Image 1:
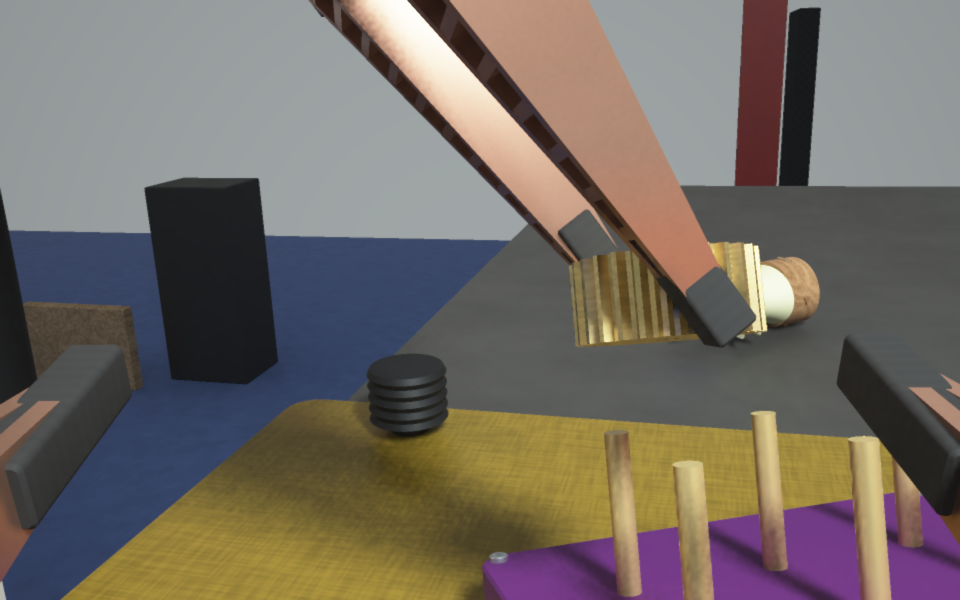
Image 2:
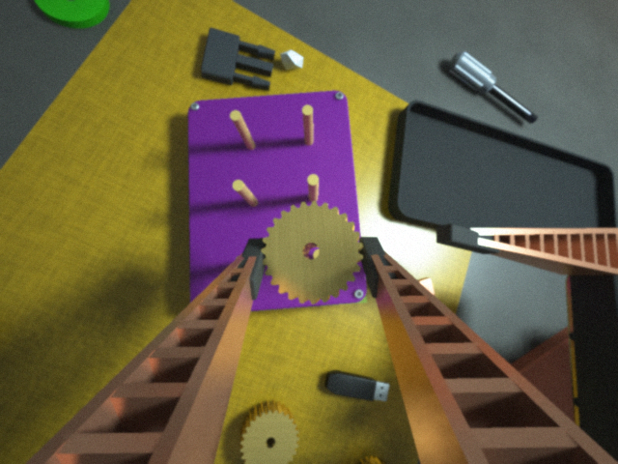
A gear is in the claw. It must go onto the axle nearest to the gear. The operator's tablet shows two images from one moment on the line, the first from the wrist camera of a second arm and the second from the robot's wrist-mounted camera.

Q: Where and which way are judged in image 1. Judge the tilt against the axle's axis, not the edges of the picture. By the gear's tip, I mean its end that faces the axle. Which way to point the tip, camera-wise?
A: Away from the camera.
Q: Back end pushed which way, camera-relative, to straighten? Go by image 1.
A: Toward the camera.
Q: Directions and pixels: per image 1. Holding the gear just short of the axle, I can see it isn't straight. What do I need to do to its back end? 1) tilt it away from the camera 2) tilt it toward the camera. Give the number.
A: 2
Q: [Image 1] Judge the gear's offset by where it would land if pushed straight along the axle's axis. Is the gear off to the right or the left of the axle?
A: It's off to the left.
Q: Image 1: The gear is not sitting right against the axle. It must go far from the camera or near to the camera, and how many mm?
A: Near to the camera, by 1 mm.
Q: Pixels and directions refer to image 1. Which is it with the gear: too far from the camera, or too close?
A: Too far from the camera, 1 mm.
